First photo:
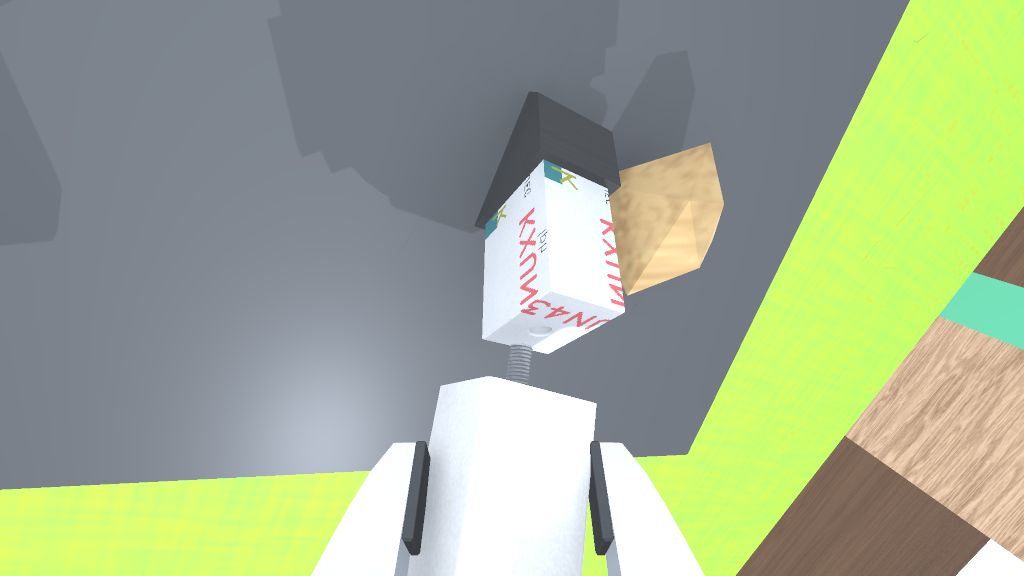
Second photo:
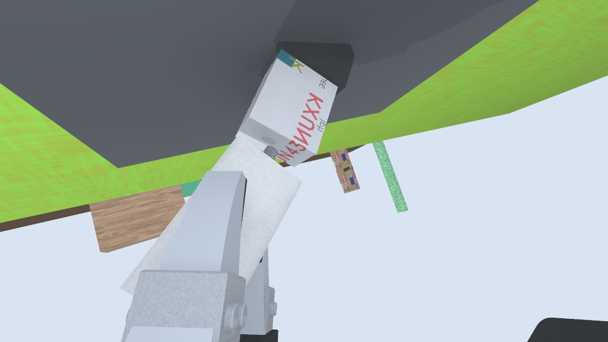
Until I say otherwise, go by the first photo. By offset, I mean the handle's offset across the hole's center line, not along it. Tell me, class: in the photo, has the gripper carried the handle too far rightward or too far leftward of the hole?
It has carried it too far leftward.
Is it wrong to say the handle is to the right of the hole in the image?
Yes
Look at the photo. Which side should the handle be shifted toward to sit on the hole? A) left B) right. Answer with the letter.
B
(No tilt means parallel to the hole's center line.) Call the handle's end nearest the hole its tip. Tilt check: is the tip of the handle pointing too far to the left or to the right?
right
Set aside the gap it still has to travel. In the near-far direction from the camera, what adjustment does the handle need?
Move it farther from the camera.
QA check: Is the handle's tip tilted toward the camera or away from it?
The tip is tilted 7° toward the camera.
